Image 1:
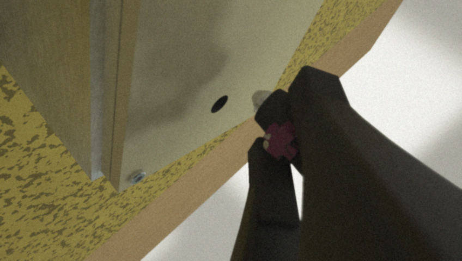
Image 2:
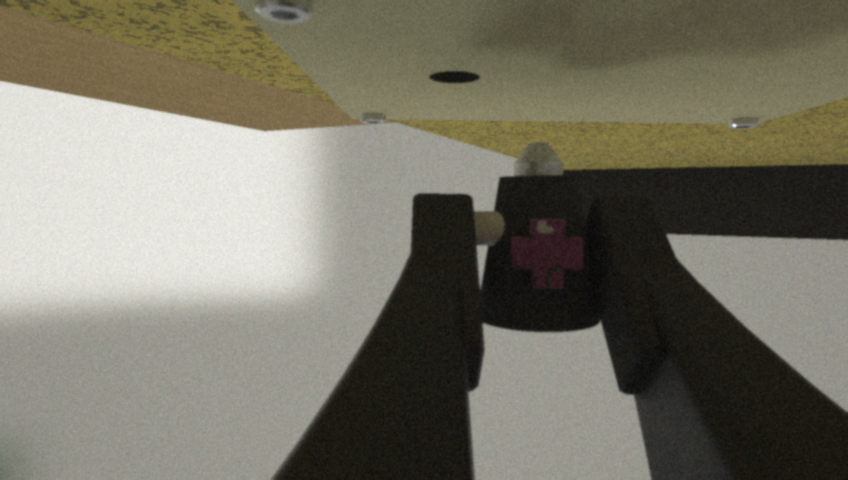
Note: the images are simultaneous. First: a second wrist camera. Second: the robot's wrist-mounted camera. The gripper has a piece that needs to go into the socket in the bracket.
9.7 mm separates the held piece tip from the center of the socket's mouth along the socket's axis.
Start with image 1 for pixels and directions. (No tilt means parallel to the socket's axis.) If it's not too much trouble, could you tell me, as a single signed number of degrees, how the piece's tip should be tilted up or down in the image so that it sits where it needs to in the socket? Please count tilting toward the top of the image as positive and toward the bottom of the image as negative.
+2°
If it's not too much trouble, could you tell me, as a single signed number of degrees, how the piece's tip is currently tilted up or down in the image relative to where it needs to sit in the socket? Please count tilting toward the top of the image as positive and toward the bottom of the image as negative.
-2°
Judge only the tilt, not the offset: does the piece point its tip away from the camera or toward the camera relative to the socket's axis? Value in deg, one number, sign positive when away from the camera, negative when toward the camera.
0
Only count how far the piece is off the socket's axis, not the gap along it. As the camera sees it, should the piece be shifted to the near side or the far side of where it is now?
the far side
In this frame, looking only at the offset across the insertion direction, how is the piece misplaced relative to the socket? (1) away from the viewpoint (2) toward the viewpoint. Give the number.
2
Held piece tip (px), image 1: (255, 94)
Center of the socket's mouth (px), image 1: (219, 104)
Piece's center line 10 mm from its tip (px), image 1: (281, 115)
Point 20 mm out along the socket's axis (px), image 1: (262, 145)
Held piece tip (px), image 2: (538, 143)
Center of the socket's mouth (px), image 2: (454, 77)
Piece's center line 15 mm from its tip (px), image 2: (537, 241)
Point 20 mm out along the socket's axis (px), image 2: (451, 209)
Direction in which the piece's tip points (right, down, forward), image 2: [-0.01, -1.00, -0.08]
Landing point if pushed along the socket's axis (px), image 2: (540, 78)
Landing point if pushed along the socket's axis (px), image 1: (232, 74)
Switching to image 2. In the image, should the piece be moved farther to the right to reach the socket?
No
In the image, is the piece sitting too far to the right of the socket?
Yes
